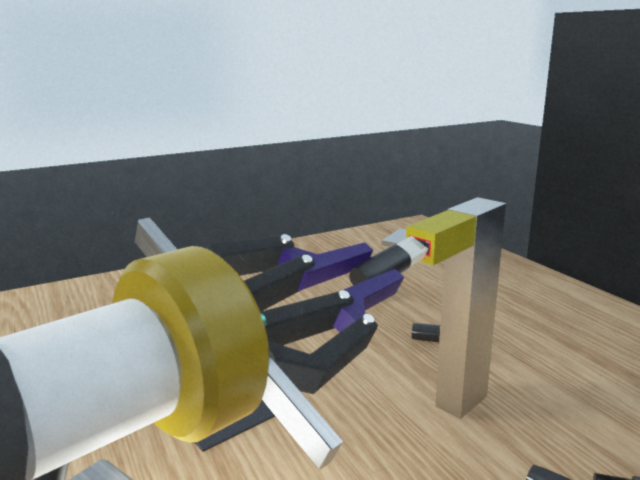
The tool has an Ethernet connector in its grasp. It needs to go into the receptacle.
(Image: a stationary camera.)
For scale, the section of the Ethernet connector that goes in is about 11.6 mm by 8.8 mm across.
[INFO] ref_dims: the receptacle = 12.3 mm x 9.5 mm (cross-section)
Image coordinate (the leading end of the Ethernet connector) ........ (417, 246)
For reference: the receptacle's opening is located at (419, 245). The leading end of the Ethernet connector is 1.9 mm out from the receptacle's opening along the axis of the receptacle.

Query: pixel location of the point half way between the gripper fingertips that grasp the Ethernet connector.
(379, 267)
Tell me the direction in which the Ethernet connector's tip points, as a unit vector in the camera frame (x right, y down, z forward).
[0.70, -0.34, 0.63]
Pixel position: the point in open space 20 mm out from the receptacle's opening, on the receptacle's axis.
(396, 256)
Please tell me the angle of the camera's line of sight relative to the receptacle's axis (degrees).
39.1°
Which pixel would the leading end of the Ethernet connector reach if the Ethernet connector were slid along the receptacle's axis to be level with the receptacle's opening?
(420, 245)
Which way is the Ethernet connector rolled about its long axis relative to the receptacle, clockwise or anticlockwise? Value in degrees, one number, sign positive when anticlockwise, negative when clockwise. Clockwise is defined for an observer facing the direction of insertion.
-24.6
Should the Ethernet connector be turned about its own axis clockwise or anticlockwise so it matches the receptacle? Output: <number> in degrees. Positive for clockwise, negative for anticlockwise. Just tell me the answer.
-24.6
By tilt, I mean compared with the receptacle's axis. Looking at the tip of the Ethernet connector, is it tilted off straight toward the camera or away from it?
Toward
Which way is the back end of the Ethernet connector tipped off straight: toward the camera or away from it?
The back end is tipped away from the camera.
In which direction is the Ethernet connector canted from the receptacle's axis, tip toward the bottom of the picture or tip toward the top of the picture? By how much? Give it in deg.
Up, 4.5°
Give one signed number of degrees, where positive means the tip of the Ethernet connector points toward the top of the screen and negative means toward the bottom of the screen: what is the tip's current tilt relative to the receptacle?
4.5
